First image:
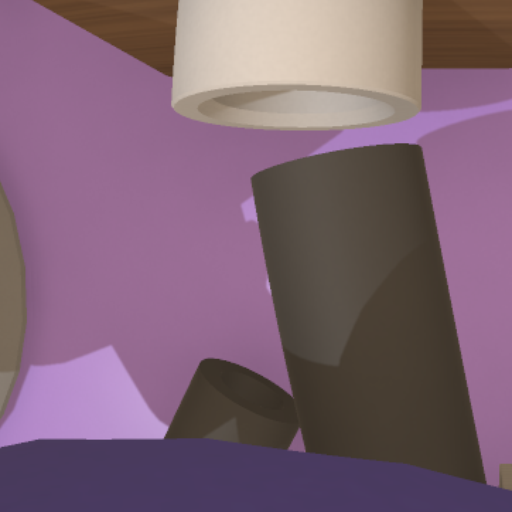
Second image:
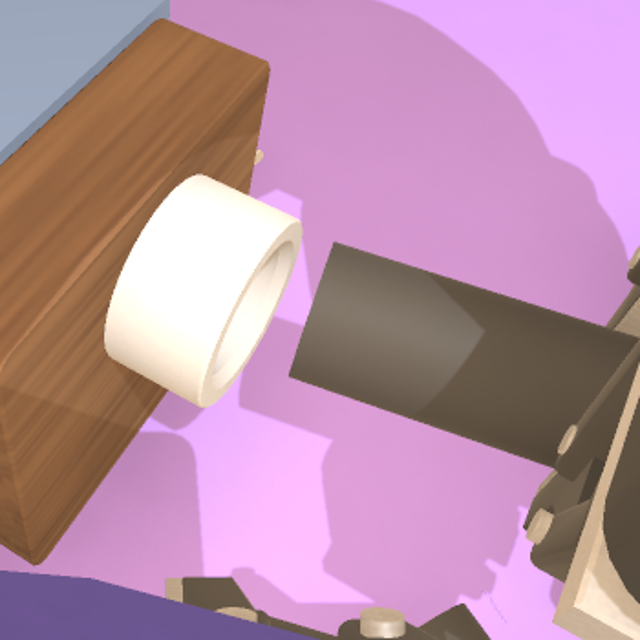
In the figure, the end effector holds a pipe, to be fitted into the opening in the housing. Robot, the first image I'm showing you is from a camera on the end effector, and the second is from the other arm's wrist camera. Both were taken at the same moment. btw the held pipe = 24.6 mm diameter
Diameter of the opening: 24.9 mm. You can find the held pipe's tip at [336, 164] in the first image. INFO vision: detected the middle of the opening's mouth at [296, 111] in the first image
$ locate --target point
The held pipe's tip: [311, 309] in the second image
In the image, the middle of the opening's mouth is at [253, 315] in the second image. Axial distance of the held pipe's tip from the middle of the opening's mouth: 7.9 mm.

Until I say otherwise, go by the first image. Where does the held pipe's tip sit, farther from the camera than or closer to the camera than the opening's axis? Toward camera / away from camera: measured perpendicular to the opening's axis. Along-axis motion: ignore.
Closer
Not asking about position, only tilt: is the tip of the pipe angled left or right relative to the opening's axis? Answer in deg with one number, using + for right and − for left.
-11
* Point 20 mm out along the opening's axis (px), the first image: [294, 250]
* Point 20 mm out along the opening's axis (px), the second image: [359, 369]
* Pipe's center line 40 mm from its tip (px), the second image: [544, 386]
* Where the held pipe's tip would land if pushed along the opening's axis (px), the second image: [270, 289]
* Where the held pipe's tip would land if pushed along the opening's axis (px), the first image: [337, 109]
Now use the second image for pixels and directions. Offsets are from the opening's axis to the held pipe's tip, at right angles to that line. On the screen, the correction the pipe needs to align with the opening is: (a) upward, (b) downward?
(b) downward
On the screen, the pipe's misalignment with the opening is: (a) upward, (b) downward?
(a) upward
